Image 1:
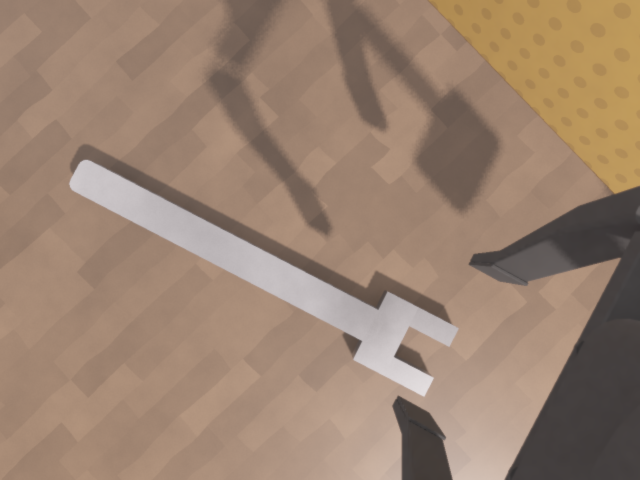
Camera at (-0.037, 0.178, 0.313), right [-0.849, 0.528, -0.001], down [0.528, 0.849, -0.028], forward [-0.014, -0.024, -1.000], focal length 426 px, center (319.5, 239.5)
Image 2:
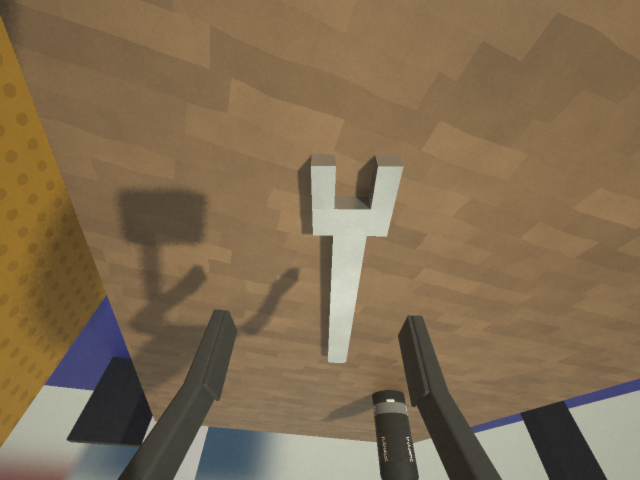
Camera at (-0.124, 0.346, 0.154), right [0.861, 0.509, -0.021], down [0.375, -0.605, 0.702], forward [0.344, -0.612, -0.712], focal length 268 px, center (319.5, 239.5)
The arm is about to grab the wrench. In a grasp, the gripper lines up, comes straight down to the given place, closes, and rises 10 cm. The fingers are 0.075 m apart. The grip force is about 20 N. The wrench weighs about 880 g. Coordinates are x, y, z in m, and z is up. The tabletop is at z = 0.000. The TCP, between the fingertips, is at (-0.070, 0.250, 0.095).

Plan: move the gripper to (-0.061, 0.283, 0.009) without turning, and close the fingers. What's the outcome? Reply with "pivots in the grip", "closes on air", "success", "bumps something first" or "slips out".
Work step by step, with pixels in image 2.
Open fingertips: (299, 173) and (422, 176)
Their height above the table: 0.009 m
Way in: clear.
The fingers overlap it by 0.005 m from their tips.
Width at the pads: 0.053 m
Once gripped, the pads press on it head-on.
Weight: about 880 g
Center of mass: (343, 289), 0.125 m horizontally from the middle of where it's gripped
That's more twist than the pads can resist.
Answer: pivots in the grip

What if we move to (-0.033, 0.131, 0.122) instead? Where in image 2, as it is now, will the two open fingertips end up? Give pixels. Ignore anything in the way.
(222, 442) and (330, 445)

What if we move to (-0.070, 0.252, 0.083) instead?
(240, 294) and (398, 299)

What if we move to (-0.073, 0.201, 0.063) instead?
(216, 304) and (333, 308)

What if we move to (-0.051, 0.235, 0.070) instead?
(268, 300) and (399, 304)
